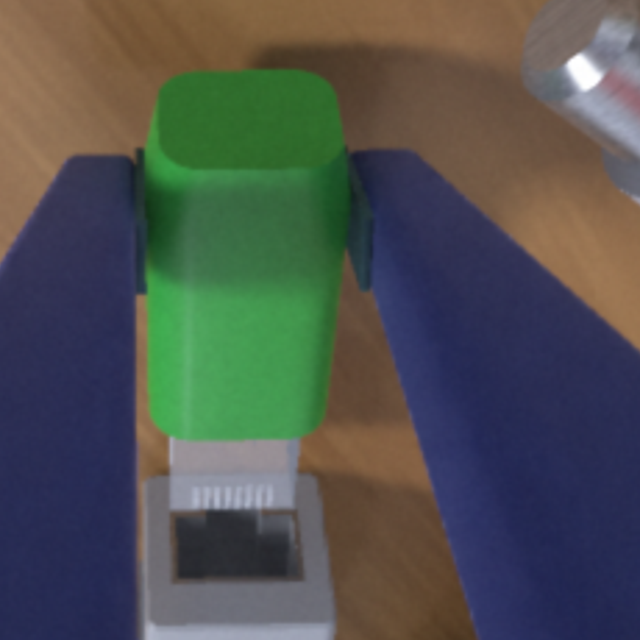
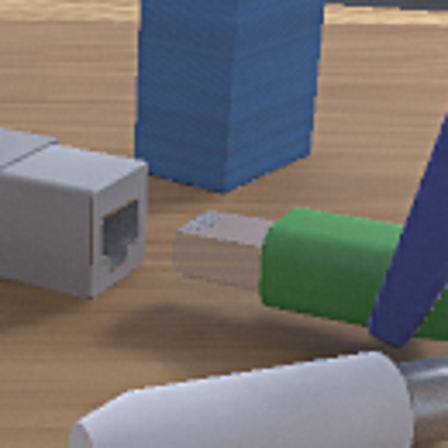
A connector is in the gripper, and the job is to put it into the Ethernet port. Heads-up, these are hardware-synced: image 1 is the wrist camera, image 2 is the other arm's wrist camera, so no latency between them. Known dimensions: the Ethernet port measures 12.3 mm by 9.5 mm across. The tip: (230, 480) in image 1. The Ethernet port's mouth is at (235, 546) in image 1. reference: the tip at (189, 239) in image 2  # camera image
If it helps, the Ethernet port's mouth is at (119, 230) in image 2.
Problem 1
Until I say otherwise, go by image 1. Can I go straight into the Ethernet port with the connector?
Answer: No. Move the connector 0.9 mm to the right and 0.6 mm further from the camera. Then guide it straight in.
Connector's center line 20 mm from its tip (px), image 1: (236, 348)
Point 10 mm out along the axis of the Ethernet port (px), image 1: (239, 488)
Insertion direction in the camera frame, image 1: [0.01, 0.76, 0.65]
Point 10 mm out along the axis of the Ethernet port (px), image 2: (175, 241)
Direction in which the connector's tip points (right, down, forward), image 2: [-0.87, -0.21, 0.44]
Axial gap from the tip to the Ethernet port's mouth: 12.0 mm
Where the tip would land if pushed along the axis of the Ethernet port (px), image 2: (122, 225)
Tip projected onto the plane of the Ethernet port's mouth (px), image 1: (226, 551)
